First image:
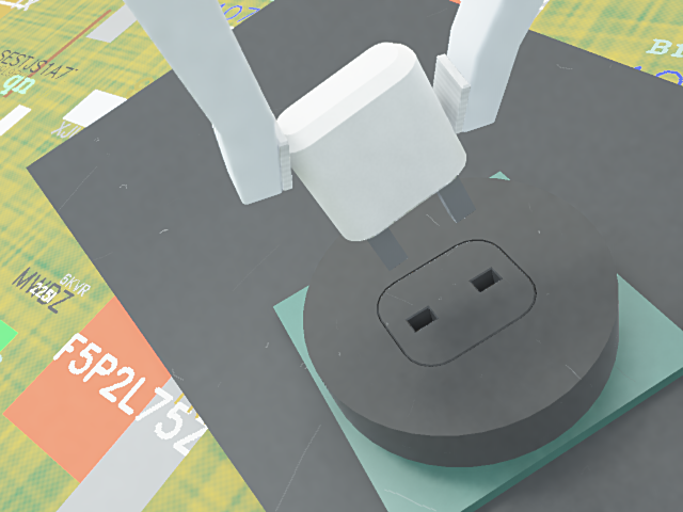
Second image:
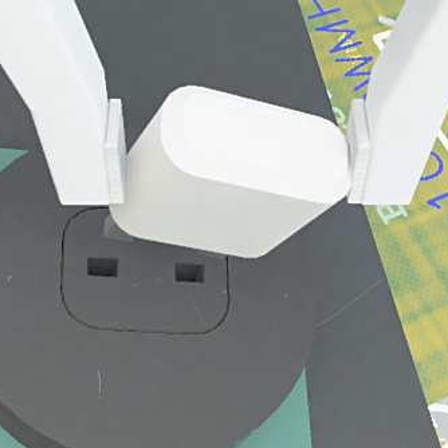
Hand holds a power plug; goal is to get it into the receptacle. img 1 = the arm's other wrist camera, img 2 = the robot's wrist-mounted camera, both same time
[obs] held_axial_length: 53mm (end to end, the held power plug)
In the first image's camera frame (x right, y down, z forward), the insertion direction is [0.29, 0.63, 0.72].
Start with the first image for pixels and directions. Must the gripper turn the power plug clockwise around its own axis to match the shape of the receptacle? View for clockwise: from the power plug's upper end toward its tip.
No
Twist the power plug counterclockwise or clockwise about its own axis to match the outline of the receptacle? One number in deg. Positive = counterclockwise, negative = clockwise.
+3
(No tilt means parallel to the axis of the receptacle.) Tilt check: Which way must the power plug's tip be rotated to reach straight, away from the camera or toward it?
The tip must be rotated 4° away from the camera.
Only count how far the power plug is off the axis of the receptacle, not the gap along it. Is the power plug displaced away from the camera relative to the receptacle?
Yes
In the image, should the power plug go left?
No
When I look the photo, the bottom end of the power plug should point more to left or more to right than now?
left
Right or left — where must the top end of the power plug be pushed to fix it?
It must be pushed to the right.
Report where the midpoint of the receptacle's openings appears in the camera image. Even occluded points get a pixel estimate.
(453, 299)
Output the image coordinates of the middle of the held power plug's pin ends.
(430, 237)
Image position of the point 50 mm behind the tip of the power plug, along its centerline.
(342, 98)
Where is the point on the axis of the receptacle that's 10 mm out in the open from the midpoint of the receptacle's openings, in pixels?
(447, 278)
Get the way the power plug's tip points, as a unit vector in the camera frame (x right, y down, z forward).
[0.47, 0.61, 0.64]
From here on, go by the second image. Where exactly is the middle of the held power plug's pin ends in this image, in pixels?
(164, 240)
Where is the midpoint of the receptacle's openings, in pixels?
(146, 269)
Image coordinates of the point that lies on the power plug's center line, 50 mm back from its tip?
(260, 146)
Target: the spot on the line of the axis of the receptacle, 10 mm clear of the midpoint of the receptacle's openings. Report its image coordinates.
(153, 251)
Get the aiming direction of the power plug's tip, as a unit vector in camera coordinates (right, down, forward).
[-0.38, 0.26, 0.89]
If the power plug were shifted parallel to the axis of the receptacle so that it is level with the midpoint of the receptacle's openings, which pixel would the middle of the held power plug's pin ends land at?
(146, 284)
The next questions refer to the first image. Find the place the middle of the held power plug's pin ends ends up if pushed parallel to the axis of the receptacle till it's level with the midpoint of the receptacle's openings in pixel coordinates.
(446, 290)
